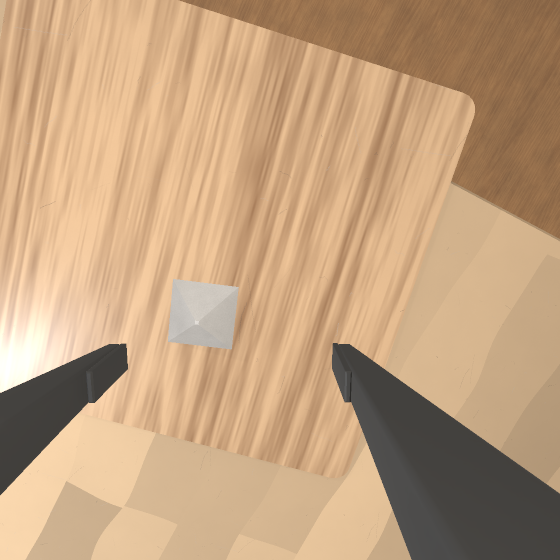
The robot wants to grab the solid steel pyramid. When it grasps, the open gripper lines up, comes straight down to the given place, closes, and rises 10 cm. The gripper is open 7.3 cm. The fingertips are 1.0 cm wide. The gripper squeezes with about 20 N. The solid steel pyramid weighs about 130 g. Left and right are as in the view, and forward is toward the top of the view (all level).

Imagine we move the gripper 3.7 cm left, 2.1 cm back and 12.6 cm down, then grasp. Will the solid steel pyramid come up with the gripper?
No
